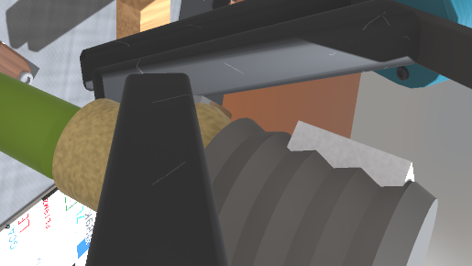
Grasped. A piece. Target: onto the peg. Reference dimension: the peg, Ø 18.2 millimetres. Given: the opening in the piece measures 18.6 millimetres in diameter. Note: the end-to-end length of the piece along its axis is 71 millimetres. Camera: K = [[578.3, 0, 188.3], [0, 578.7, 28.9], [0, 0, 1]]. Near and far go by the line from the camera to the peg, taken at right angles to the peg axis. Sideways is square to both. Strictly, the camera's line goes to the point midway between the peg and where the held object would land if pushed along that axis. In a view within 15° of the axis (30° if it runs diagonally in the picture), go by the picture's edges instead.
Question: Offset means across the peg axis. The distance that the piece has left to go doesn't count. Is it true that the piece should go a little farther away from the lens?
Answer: Yes
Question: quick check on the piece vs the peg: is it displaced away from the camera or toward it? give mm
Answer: toward the camera, 4.9 mm
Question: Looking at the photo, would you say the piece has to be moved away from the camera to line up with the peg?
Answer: Yes
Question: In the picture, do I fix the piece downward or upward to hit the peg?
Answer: Fix it downward in the picture.
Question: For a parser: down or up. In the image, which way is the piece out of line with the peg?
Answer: up
